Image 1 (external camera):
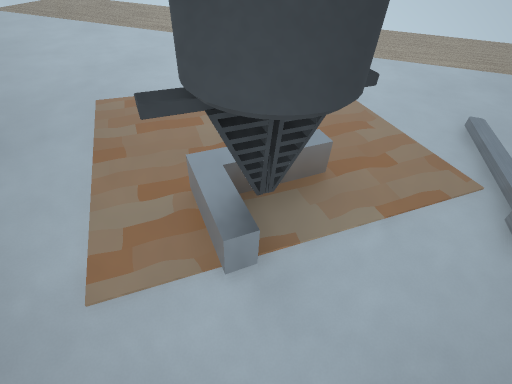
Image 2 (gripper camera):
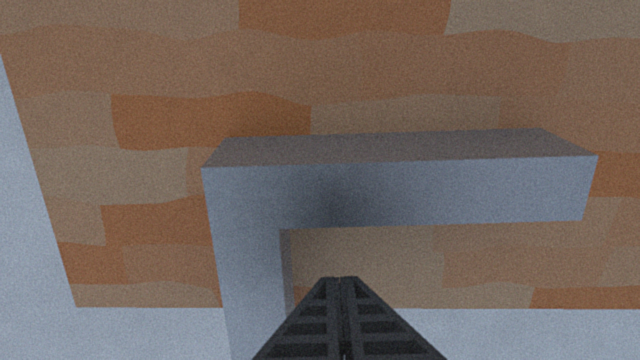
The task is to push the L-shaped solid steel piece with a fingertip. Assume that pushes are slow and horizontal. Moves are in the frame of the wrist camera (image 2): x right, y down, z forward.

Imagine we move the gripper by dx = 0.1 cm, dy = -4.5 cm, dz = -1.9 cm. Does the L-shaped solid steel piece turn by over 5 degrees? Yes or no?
No

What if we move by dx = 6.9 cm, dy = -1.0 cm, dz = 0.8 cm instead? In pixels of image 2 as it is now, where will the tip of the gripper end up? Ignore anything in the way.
(556, 246)
